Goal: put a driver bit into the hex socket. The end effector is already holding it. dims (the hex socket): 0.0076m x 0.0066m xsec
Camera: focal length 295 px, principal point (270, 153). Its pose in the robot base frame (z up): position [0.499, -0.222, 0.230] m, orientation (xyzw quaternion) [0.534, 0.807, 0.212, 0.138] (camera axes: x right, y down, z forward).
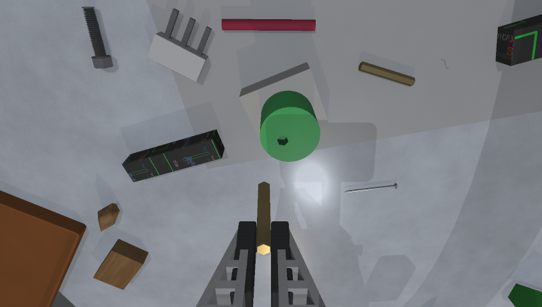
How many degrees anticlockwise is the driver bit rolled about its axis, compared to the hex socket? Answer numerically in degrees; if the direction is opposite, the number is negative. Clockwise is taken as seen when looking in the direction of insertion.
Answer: -22
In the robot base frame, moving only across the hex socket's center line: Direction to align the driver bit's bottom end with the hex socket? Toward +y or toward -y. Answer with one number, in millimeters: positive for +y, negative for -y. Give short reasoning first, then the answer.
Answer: Move to the right ≈ 12.0 mm, along [-0.42, 0.91, 0.00]
Move further from the camera ≈ -5.3 mm, along [0.91, 0.42, 0.00]
y: 12.0 × 0.91 + -5.3 × 0.42 = 8.7 mm
Answer: +8.7
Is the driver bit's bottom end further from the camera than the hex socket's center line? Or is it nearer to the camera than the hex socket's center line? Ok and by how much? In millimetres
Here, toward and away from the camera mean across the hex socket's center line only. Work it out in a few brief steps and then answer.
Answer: Tip at (264, 186), hex socket at (282, 140)
Gap along the axis ≈ 43.6 mm
Pushed straight in, it lands at (265, 148)
Its miss has a component of 7.0 px further from the camera
Scale that way ≈ 1.33 px/mm
Offset = 7.0 / 1.33 = 5.3 mm
Answer: 5.3 mm further
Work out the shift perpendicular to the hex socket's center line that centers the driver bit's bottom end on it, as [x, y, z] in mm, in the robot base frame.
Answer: [-9.8, 8.6, 0.0]
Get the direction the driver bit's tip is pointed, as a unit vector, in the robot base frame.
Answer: [0.00, -0.01, -1.00]
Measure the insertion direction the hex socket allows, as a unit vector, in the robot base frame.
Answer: [0.00, 0.00, -1.00]
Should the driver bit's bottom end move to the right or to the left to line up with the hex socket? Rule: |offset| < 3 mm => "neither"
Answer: right
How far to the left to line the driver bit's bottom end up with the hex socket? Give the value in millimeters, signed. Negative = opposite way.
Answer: -12.0
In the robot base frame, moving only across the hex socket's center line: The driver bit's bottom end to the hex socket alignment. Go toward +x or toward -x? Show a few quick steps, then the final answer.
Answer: Move to the right ≈ 12.0 mm, along [-0.42, 0.91, 0.00]
Move further from the camera ≈ -5.3 mm, along [0.91, 0.42, 0.00]
x: 12.0 × -0.42 + -5.3 × 0.91 = -9.9 mm
Answer: -x
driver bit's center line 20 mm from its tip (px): (263, 210)
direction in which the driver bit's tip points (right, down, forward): [-0.02, -0.49, 0.87]
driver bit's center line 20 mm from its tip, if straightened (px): (263, 210)
